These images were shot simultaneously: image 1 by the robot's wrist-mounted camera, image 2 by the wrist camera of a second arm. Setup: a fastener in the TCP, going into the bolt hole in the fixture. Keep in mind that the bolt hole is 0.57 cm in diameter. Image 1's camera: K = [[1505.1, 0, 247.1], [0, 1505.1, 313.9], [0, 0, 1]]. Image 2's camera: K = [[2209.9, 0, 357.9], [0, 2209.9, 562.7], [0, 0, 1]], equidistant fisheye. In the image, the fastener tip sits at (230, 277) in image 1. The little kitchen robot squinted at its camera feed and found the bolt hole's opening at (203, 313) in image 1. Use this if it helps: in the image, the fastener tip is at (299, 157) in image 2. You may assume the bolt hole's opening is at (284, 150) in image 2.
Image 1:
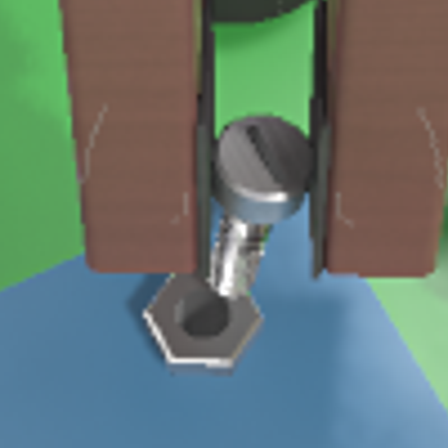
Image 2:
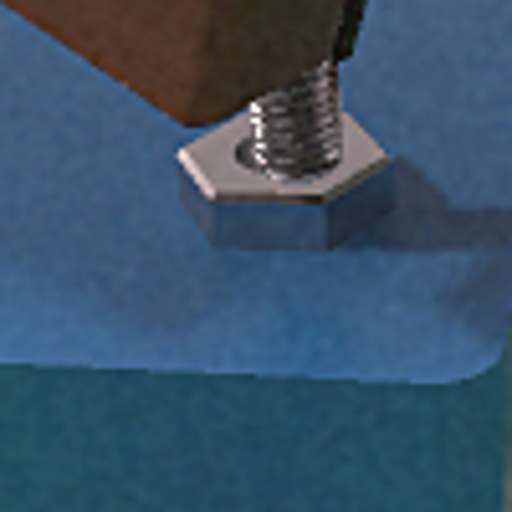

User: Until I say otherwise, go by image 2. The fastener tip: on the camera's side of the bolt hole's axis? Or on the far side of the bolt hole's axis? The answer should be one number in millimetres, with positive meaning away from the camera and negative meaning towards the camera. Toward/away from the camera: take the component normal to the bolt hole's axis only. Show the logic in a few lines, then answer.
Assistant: Image 2: tip at (299, 157), bolt hole at (284, 150)
Image 1: tip at (230, 277), bolt hole at (203, 313)
Let g be the gap along the axis, d the offset away from image 2's camera, and s the offset to the right in image 2
s ≈ 0.8 mm
In image 2 it looks -0.4 mm out along the axis: 0.89 g + 0.45 d = -0.4
In image 1 it looks 3.0 mm across the axis (right is positive): -0.81 d - 0.59 s = 3.0
Solving: g = 1.7 mm, d = -4.3 mm
So: -4.3
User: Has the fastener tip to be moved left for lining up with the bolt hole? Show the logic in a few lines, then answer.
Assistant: Tip at (299, 157), bolt hole at (284, 150)
Gap along the axis ≈ 1.7 mm
Pushed straight in, it lands at (301, 185)
Its miss has a component of 15.2 px right
Scale that way ≈ 18.03 px/mm
Offset = 15.2 / 18.03 = 0.8 mm
So: yes
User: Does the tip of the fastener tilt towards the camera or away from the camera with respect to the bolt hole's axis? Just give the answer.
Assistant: away
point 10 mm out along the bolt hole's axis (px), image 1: (201, 272)
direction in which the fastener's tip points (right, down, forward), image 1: [-0.14, 0.45, 0.88]
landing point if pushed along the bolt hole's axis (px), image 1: (230, 284)
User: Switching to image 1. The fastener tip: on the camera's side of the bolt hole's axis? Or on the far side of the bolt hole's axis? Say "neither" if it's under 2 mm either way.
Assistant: far side
